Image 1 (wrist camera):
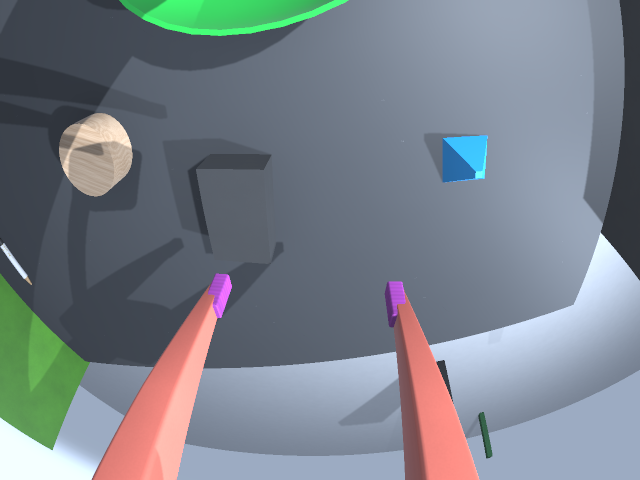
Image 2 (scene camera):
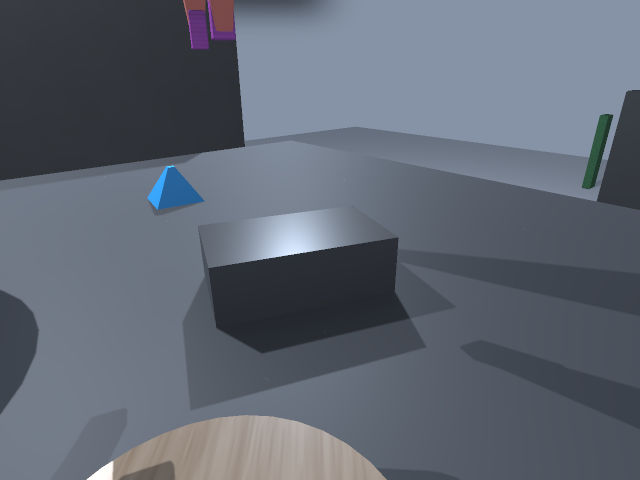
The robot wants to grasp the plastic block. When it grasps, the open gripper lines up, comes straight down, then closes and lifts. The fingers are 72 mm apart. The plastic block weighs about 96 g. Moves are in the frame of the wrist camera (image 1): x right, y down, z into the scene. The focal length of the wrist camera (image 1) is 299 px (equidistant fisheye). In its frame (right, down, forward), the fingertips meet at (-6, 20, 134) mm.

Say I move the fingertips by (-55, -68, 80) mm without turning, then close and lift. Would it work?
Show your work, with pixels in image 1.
Open fingertips: (196, 176) and (286, 176)
Their height above the table: 4 mm
Way in: clear.
The fingers overlap it by 23 mm from their tips.
Width at the pads: 47 mm
Once gripped, the pads press on it head-on.
Weight: about 96 g
Center of mass: (240, 210), 25 mm horizontally from the middle of where it's gripped
The pads can hold that.
Answer: Yes.
